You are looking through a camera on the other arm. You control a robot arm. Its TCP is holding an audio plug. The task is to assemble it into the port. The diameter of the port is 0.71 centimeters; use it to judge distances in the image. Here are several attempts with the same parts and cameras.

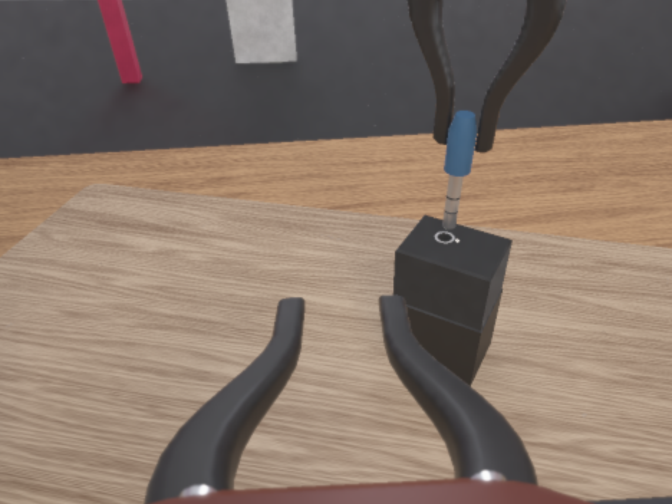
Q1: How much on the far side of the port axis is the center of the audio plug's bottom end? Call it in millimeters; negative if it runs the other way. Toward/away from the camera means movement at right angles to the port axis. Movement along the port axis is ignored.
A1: +1
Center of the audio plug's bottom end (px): (448, 226)

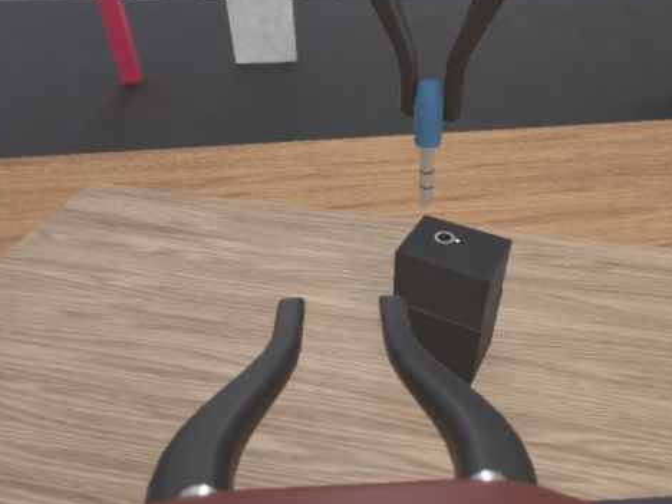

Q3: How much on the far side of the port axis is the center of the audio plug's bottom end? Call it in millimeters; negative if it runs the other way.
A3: +2
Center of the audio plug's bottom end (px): (425, 203)

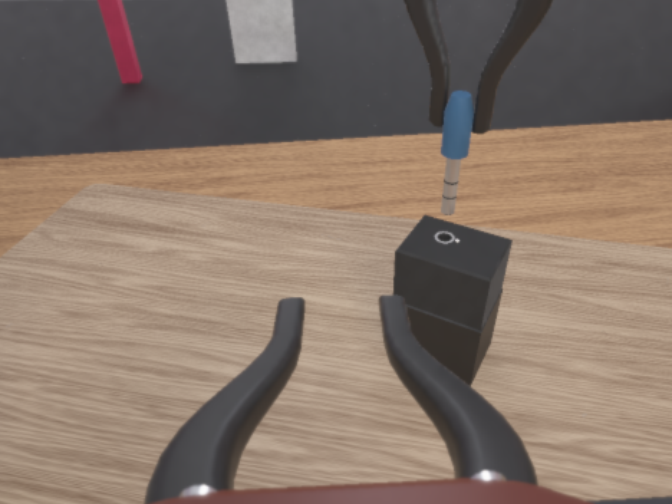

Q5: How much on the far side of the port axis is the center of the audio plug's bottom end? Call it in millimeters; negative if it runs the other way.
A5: 0
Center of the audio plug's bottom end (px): (447, 212)

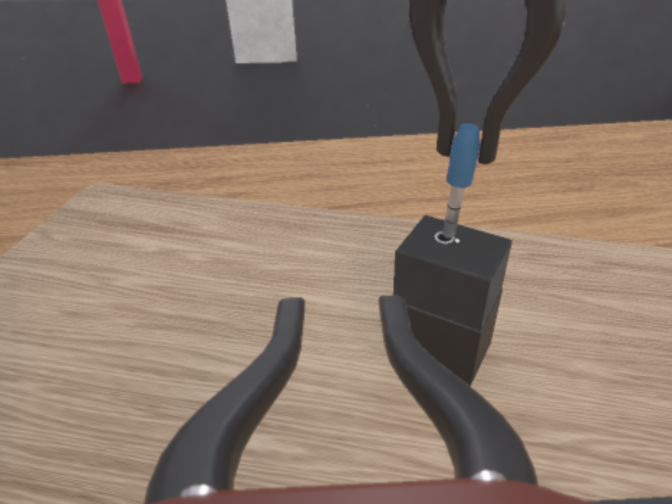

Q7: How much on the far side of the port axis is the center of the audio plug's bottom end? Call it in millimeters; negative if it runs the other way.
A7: +2
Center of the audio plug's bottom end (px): (448, 235)

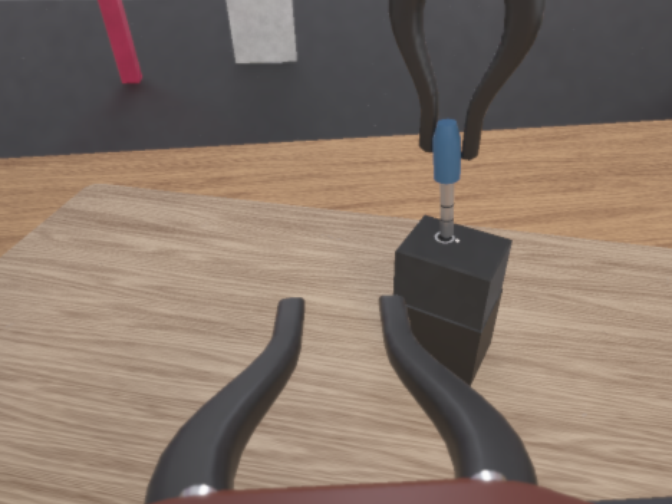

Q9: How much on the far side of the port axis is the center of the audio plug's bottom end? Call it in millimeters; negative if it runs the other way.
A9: -1
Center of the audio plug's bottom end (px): (446, 235)

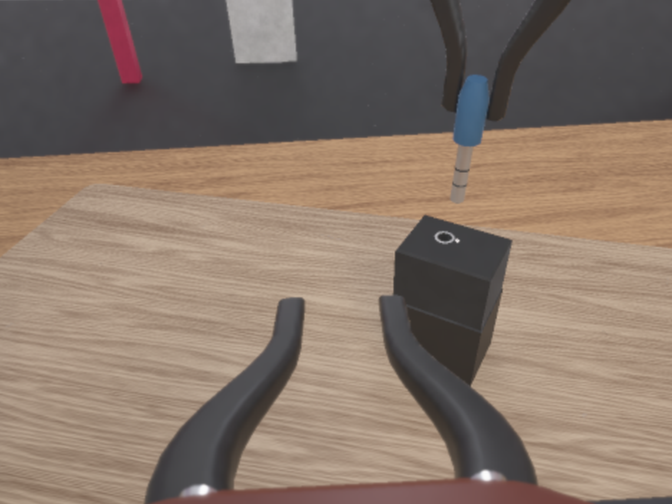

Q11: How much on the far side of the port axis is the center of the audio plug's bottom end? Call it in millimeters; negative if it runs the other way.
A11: -1
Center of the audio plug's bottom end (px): (456, 200)
